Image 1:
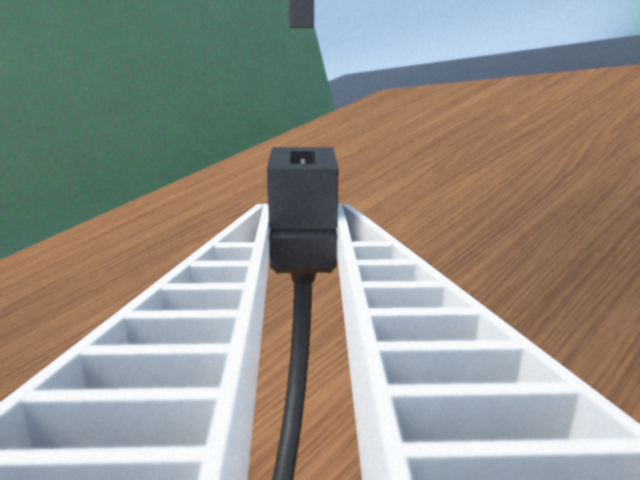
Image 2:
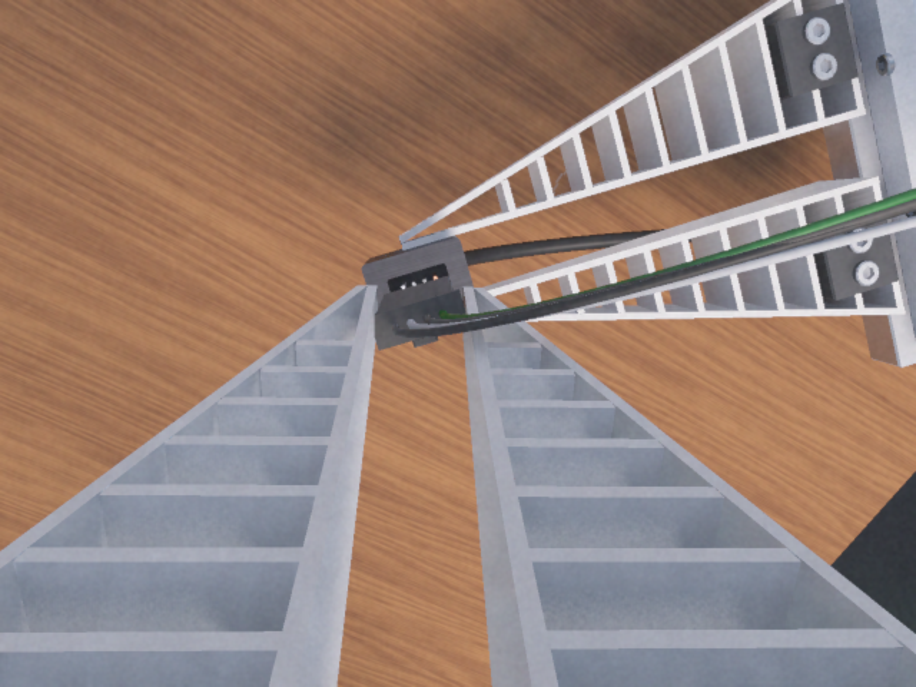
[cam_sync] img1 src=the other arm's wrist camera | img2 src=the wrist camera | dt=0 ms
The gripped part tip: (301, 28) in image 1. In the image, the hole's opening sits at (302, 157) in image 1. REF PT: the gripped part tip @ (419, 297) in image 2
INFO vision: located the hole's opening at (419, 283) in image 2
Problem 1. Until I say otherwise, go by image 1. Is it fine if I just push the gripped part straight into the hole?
Yes. It's lined up and straight, so guide it straight in.

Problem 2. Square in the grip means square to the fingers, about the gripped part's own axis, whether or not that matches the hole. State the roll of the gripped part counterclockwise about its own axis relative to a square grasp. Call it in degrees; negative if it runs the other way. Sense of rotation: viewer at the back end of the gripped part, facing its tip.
17.5
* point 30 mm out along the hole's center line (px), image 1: (301, 12)
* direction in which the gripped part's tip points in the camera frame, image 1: [0.00, 0.94, 0.34]
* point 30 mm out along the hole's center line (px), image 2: (419, 299)
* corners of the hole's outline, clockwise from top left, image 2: (386, 279), (445, 262), (452, 286), (393, 303)
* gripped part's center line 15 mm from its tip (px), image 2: (419, 307)
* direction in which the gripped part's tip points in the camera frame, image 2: [-0.05, -0.16, 0.99]
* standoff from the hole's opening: 27.0 mm
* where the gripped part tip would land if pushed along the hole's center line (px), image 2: (419, 283)
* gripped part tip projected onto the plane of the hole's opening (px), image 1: (302, 157)
